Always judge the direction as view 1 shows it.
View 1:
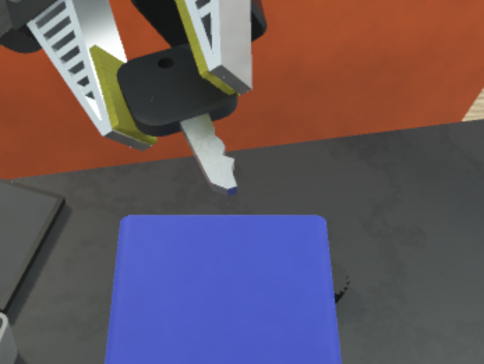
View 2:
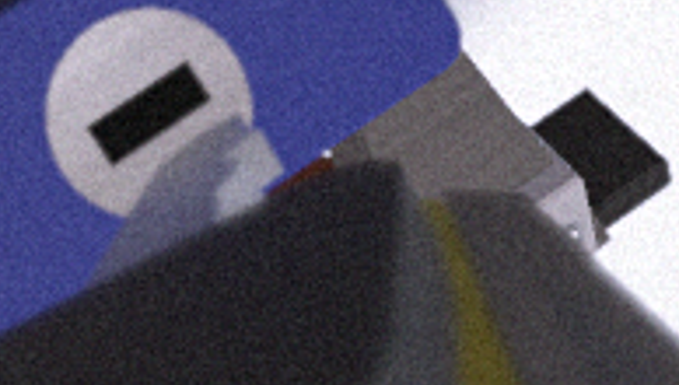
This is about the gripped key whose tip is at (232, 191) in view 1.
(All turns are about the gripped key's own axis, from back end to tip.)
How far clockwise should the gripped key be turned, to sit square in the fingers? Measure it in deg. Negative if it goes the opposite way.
-31.4
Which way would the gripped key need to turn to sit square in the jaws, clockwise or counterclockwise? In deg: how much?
31.4° counterclockwise
